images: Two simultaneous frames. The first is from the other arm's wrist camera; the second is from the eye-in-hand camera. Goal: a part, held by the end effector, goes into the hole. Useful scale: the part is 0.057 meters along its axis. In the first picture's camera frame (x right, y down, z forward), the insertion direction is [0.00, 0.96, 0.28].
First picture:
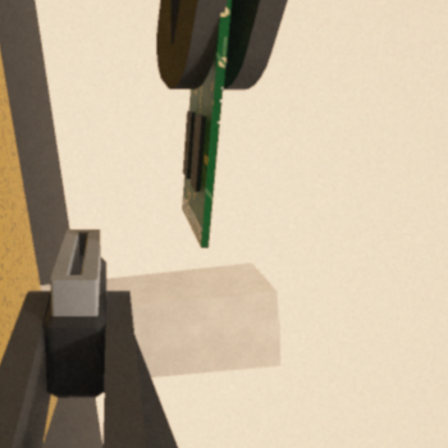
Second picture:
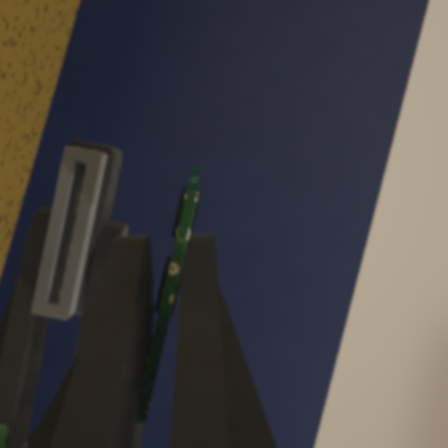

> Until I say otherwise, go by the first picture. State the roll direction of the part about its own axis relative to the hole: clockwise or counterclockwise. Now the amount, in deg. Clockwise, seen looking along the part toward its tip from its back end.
Clockwise, 1°

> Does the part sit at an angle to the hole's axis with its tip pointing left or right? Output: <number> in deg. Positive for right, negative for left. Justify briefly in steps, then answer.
Tip at (193, 226)
20 mm back along its center line: (200, 134)
If it were straight, that would be at (197, 134)
The difference has a component of 2.7 px right
At about 4.78 px/mm, that's 2.7 / 4.78 = 0.6 mm
Its back end leans asin(0.6 / 20) = 2° that way, so its tip points left
So: -2

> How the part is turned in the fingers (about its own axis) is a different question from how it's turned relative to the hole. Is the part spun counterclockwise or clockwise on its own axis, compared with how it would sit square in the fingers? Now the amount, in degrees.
Clockwise, 14°

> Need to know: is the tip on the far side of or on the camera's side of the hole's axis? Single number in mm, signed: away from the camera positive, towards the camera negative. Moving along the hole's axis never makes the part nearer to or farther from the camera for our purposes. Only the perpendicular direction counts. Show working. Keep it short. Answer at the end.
The first picture: tip at (193, 226), hole at (79, 250)
The second picture: tip at (180, 236), hole at (66, 233)
Let g be the gap along the axis, d the offset away from the first picture's camera, and s the offset to the right in the first picture
s ≈ 24.8 mm
In the first picture it looks 4.7 mm out along the axis: 0.96 g + 0.28 d - 0.03 s = 4.7
In the second picture it looks 11.7 mm across the axis (down is positive): -0.75 d + 0.66 s = 11.7
Solving: g = 3.9 mm, d = 6.2 mm
So: 6.2

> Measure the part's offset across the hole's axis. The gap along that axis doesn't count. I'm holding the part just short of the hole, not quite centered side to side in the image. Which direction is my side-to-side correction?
Leftward.

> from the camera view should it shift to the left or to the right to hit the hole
to the left

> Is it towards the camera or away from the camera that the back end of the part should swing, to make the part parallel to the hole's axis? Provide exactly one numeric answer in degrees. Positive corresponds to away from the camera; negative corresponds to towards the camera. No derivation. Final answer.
2

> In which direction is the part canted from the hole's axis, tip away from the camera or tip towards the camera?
Away
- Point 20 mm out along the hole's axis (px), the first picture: (77, 156)
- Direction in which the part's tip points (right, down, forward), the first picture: [-0.02, 0.95, 0.32]
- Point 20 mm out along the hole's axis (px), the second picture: (43, 244)
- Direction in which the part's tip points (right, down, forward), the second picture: [-0.02, -0.04, 1.00]
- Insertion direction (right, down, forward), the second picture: [0.00, 0.01, 1.00]
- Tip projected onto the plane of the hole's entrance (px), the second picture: (181, 234)
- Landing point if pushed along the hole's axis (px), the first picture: (192, 243)
